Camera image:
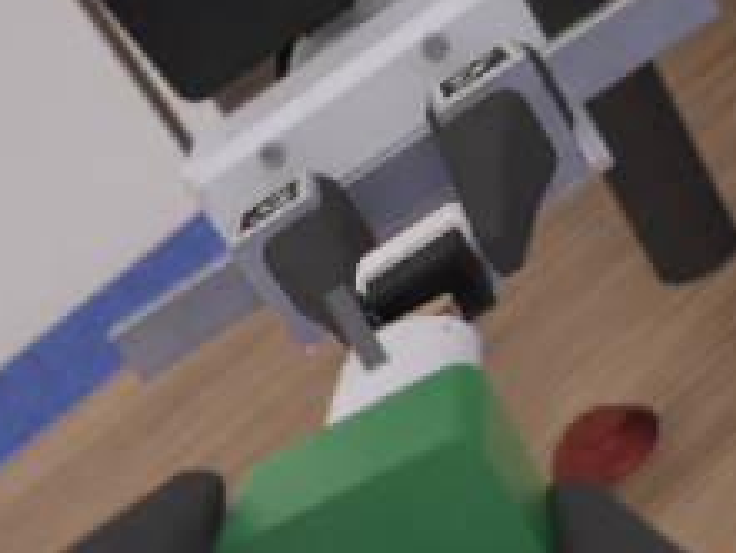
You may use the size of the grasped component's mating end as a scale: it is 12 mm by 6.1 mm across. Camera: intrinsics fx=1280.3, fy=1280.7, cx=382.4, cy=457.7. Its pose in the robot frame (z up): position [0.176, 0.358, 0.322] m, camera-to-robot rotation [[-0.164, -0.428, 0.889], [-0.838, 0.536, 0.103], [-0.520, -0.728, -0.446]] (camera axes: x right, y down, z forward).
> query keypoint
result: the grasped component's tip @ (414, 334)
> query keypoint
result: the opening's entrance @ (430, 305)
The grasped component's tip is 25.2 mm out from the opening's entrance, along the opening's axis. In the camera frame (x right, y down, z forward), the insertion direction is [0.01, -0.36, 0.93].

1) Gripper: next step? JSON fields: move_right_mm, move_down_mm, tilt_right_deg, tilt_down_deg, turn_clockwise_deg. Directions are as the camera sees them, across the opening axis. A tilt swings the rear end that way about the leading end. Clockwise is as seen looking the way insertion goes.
{"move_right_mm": 2.4, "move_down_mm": 3.2, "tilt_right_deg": 3, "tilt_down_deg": -2, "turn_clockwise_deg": -3}
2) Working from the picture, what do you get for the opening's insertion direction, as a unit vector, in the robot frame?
[0.98, -0.10, -0.16]
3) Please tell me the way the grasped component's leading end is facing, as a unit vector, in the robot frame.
[0.97, -0.17, -0.16]
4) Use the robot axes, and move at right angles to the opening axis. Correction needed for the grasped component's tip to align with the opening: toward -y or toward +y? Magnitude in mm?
-y, 0.3 mm
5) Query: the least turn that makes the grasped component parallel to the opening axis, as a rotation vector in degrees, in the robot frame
[1, 0, 4]
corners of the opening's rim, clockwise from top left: (375, 309), (458, 258), (485, 301), (403, 352)
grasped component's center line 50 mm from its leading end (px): (385, 535)
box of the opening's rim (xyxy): [375, 258, 485, 352]
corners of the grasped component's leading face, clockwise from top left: (369, 335), (440, 297), (460, 333), (389, 369)
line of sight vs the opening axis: 14 deg
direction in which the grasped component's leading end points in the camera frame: [0.07, -0.39, 0.92]
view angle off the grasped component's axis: 18 deg
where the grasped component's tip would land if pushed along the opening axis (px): (412, 281)
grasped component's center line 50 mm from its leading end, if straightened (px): (423, 514)
